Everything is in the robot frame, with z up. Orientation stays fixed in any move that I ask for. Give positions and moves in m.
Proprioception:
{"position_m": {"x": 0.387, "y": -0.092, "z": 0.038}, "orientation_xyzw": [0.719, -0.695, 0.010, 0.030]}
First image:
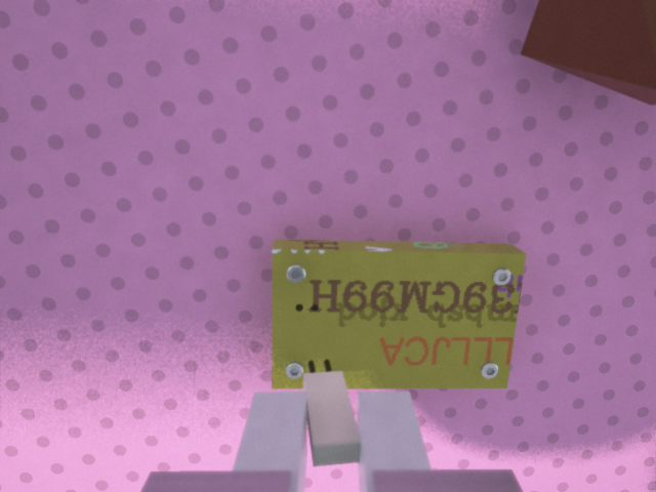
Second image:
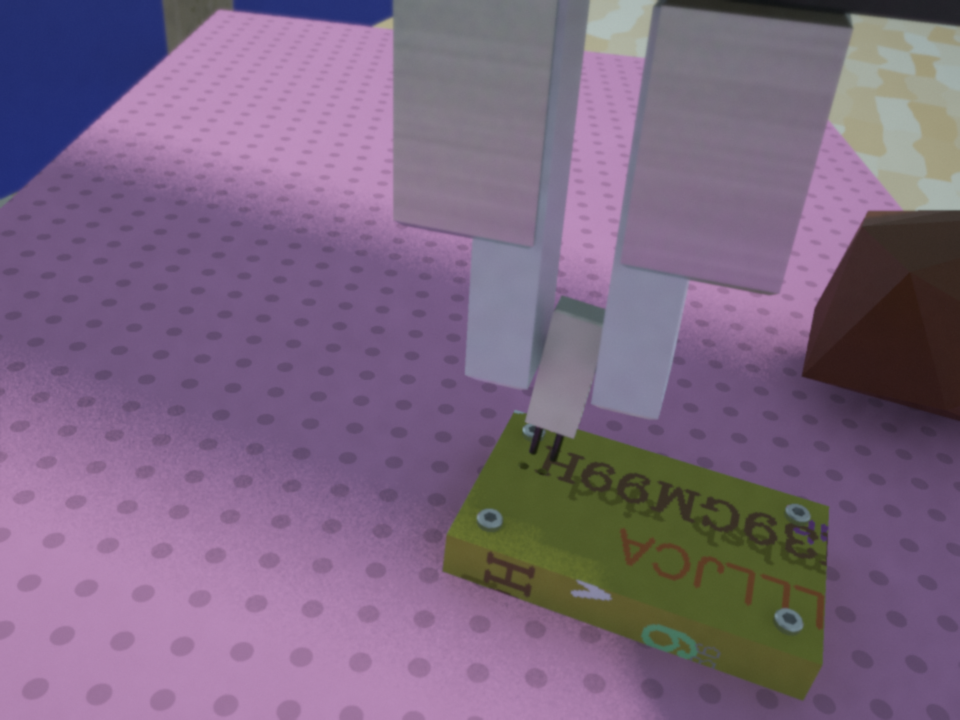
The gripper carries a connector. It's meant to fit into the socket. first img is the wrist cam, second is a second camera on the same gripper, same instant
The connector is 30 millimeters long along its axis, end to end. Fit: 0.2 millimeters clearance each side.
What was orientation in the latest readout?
[0.719, -0.695, 0.010, 0.030]
